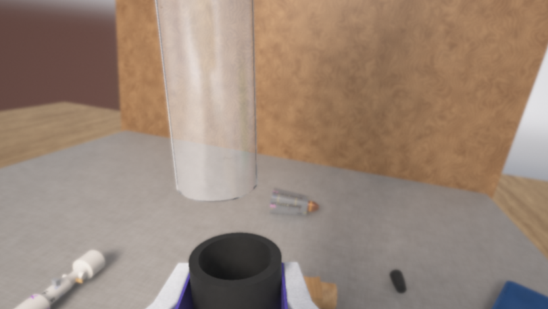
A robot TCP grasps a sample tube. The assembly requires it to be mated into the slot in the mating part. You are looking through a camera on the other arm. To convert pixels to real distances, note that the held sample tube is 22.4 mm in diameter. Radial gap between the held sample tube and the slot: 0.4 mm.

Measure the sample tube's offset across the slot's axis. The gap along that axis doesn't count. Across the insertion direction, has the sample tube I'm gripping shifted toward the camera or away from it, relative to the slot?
It has shifted toward the camera.

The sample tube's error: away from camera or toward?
Toward the camera.

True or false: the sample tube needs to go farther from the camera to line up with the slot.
True

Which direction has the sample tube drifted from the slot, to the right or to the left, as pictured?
It has drifted to the left.
